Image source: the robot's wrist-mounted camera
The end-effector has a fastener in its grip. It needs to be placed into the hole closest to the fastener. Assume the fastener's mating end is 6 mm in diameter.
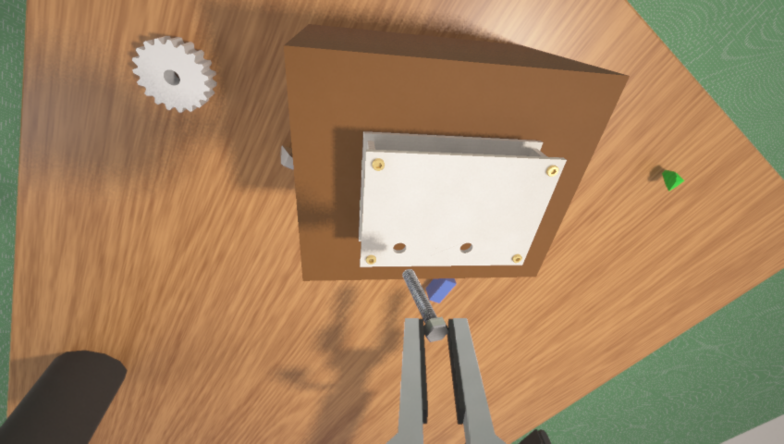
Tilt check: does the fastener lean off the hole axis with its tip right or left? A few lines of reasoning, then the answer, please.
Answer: Tip at [408, 273]
30 mm back along its center line: [432, 322]
If it were straight, that would be at [419, 324]
The difference has a component of 12.6 px right
At about 2.46 px/mm, that's 12.6 / 2.46 = 5.1 mm
Its rear end leans asin(5.1 / 30) = 10° that way, so its tip points left
=> left
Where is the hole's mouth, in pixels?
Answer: [399, 248]
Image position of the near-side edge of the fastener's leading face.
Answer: [407, 269]
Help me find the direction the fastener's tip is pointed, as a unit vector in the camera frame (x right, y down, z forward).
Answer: [-0.29, -0.54, 0.79]
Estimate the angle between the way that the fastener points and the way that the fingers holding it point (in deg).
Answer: 19°
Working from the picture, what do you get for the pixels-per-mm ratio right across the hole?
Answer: 1.9
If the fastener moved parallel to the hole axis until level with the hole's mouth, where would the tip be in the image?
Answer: [402, 248]
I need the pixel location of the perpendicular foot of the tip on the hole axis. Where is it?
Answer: [405, 273]
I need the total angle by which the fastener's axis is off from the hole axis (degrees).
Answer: 10°
